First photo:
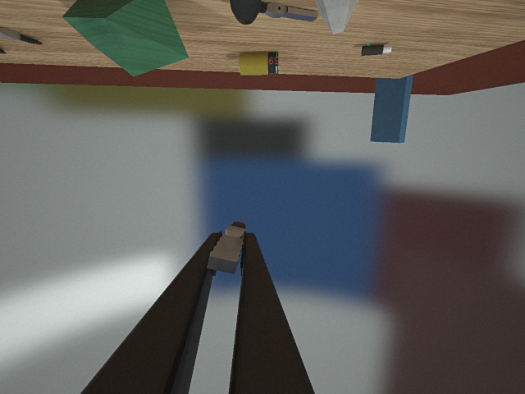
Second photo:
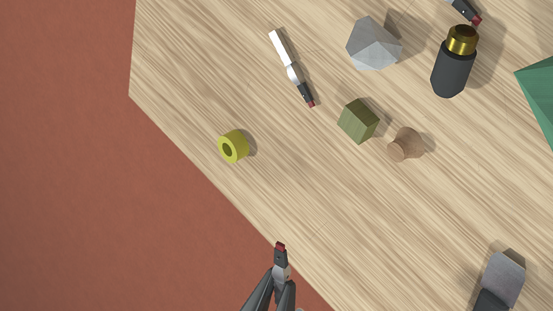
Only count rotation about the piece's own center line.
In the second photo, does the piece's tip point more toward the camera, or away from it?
Toward

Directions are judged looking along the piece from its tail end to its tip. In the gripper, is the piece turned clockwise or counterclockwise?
Clockwise
